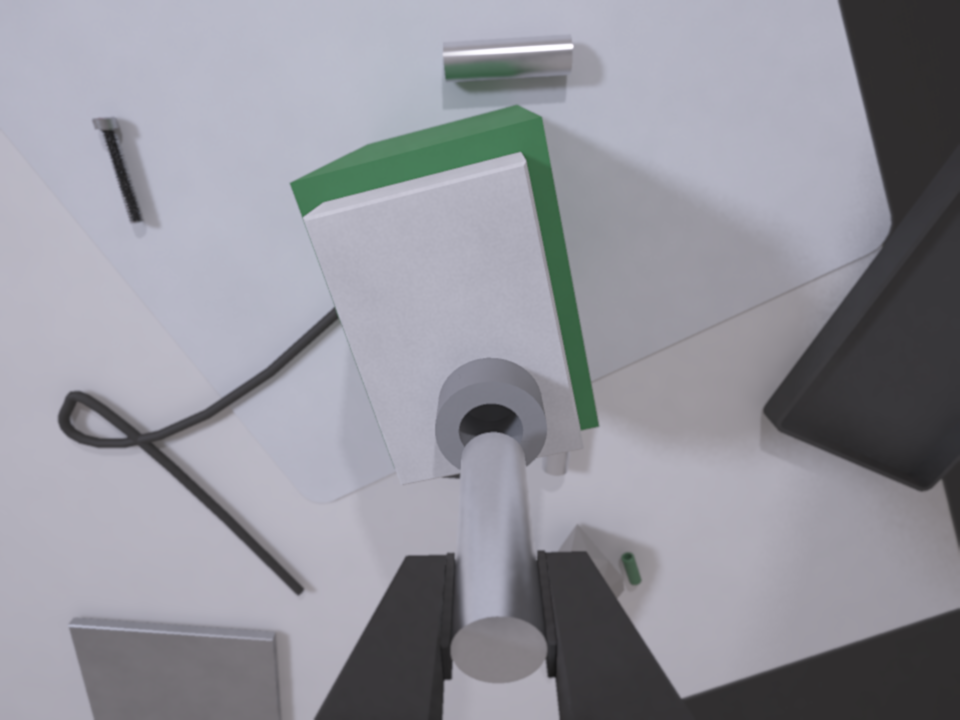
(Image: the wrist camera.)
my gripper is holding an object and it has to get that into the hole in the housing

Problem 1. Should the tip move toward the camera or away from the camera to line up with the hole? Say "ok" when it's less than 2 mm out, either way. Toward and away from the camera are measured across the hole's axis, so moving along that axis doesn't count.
ok
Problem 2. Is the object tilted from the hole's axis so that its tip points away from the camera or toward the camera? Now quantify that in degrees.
0 degrees
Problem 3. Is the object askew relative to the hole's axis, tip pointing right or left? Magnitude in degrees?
0 degrees
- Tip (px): (493, 459)
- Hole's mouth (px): (490, 431)
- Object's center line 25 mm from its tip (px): (495, 535)
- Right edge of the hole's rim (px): (523, 430)
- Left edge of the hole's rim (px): (458, 432)
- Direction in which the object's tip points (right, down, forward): [0.00, -0.42, 0.91]
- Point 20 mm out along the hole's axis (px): (492, 481)
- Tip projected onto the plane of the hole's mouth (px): (492, 433)
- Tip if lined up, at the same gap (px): (491, 457)
